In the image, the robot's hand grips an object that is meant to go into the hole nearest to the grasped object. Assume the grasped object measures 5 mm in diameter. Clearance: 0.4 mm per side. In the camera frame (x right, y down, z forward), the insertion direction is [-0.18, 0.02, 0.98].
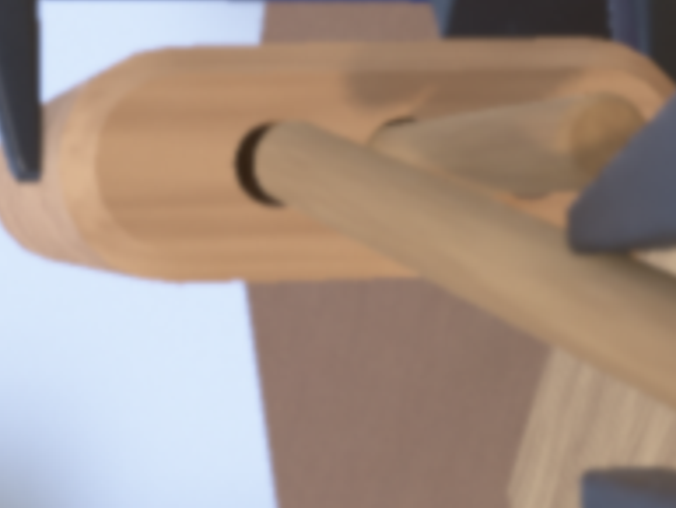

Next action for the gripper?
Tilt the object's tail end 8° to the left and 11° toward the top of the picture, pivoting on its leading end. Shift the object 2 mm to the right. Then slide it straight in.
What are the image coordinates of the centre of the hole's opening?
(276, 164)
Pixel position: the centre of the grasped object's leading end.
(291, 159)
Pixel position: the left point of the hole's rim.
(233, 164)
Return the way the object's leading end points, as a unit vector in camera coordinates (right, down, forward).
[-0.32, -0.17, 0.93]
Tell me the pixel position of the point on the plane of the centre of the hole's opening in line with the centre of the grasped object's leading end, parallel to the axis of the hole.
(250, 164)
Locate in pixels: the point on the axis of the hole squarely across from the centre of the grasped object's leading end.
(319, 159)
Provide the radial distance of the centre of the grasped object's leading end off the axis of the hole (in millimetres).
2
